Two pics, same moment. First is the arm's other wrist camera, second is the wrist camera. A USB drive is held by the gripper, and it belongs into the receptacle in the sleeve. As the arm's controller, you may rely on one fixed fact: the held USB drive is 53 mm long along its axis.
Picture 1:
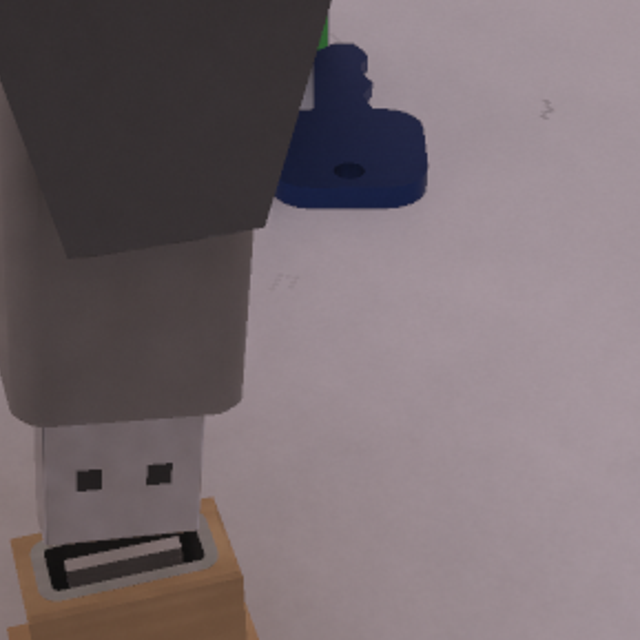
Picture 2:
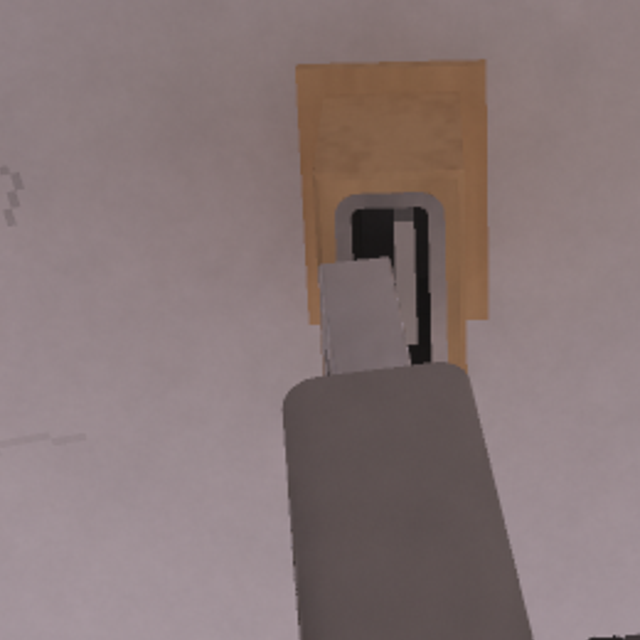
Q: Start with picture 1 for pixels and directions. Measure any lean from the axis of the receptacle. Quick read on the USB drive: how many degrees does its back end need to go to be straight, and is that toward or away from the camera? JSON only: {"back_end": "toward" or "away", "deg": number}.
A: {"back_end": "toward", "deg": 9}
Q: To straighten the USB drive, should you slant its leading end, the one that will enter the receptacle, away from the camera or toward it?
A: away
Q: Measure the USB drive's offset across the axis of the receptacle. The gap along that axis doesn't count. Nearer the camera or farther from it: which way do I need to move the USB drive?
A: Farther from it.
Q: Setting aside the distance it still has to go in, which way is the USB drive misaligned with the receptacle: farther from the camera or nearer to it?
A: Nearer
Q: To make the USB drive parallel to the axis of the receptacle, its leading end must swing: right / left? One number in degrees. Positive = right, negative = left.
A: +7
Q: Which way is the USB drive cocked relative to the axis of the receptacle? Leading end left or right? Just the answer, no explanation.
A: Left
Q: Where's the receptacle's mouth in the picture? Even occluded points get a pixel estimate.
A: [124, 554]
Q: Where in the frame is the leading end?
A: [117, 523]
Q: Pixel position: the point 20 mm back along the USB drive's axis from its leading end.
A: [120, 286]
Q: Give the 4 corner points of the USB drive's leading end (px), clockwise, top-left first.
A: [35, 515], [186, 500], [199, 532], [44, 548]
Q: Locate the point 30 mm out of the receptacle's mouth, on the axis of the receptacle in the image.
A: [79, 236]
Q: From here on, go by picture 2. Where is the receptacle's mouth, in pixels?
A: [392, 290]
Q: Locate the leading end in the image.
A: [357, 333]
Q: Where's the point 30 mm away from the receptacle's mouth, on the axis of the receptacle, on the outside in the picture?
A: [381, 618]
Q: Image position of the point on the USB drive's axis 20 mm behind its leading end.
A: [397, 587]
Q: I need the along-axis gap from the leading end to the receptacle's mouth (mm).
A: 6 mm
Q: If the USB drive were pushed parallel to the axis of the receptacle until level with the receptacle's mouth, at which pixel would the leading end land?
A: [360, 286]
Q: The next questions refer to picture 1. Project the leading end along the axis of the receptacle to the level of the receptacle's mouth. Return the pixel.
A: [125, 573]
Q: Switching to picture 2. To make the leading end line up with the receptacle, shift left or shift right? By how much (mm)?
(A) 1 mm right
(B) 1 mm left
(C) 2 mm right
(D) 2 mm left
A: C
